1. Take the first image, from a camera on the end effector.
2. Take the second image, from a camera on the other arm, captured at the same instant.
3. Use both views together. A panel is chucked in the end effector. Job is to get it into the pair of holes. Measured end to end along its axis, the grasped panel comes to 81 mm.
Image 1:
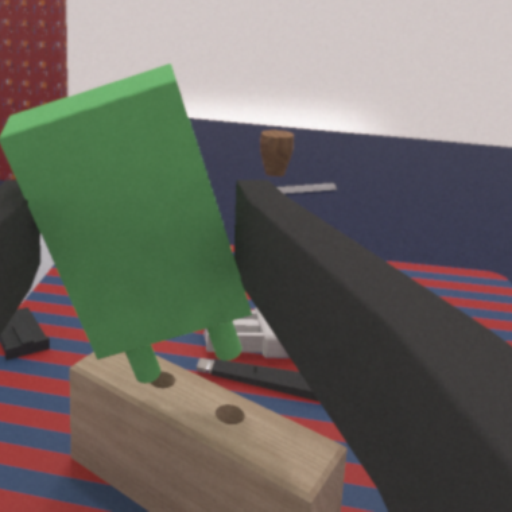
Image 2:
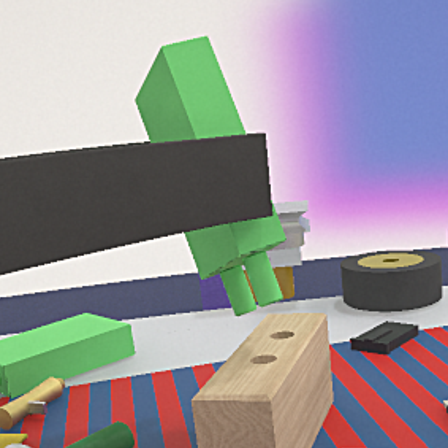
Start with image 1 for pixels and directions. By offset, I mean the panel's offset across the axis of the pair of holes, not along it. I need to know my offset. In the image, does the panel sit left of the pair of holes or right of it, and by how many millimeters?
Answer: Left of it, 2.0 mm
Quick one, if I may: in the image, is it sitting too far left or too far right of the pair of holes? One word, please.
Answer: left
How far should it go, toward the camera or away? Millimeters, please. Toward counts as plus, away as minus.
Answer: -2.7 mm
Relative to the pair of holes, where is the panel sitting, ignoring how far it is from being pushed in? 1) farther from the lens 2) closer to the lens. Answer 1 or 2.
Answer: 2
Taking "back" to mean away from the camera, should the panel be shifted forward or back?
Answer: back
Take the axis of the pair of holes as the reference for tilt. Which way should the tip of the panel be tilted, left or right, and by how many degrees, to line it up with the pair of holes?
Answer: Left, 18 degrees
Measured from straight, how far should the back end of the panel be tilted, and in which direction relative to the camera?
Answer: 10°, away from the camera
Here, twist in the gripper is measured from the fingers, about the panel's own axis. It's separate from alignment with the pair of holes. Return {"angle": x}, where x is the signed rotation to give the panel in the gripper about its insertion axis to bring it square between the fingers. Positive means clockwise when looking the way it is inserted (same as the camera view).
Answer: {"angle": 2}
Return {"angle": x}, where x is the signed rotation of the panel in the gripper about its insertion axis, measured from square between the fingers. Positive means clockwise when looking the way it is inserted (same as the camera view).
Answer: {"angle": -2}
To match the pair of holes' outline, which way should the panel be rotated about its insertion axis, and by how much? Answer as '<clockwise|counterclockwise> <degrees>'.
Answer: clockwise 40
